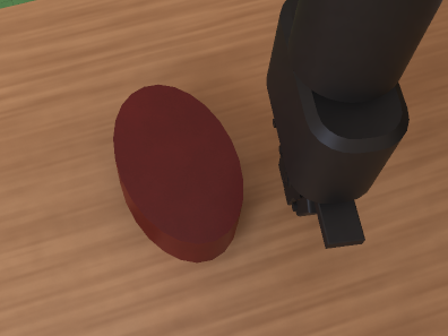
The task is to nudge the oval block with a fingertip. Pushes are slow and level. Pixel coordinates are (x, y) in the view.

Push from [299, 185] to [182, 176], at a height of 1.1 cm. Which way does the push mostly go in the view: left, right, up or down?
left

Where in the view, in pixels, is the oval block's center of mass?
[177, 171]

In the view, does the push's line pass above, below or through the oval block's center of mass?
Through it

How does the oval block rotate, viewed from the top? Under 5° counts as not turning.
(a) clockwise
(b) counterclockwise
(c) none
c
